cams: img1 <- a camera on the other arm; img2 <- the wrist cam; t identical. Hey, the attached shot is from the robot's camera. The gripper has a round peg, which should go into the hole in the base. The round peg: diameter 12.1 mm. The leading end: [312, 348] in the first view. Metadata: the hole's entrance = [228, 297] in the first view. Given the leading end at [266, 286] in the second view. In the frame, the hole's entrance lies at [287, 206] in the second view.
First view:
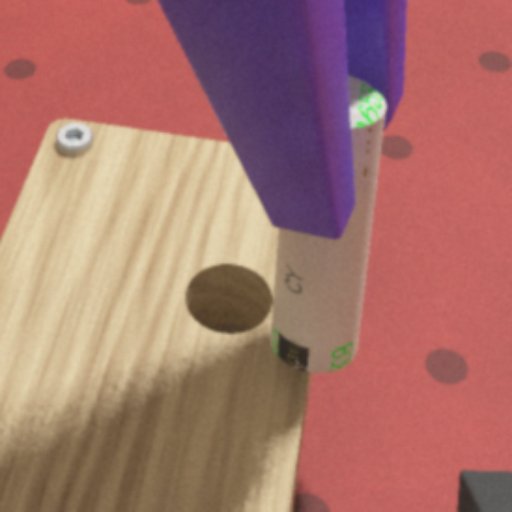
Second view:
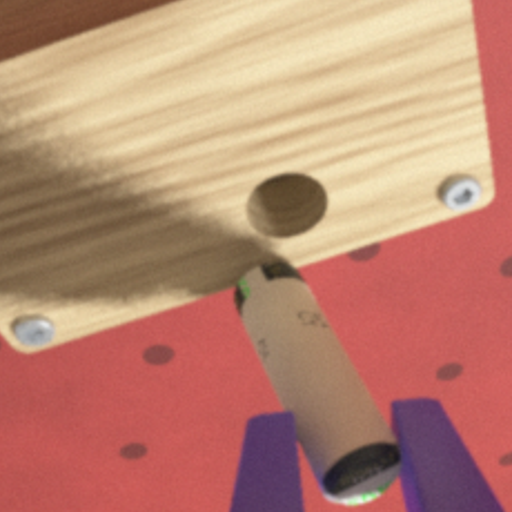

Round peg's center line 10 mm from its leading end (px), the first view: [318, 293]
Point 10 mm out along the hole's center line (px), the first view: [230, 253]
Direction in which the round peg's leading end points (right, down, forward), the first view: [-0.01, 0.89, 0.45]
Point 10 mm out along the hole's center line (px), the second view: [298, 249]
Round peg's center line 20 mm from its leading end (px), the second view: [308, 368]
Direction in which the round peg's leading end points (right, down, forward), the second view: [-0.36, -0.64, 0.68]
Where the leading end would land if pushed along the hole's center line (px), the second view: [264, 278]
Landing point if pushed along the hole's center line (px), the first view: [312, 357]
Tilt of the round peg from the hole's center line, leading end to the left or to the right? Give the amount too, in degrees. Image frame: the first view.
0°
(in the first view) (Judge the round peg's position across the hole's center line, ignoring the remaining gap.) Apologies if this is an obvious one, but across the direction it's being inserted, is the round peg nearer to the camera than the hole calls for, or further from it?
nearer
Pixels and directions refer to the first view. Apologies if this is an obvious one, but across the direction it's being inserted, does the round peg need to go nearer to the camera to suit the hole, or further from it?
further
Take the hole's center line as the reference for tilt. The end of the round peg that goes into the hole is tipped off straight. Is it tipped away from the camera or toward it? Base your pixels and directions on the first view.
toward
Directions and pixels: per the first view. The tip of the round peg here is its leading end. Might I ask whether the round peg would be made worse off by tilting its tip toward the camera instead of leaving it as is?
Yes
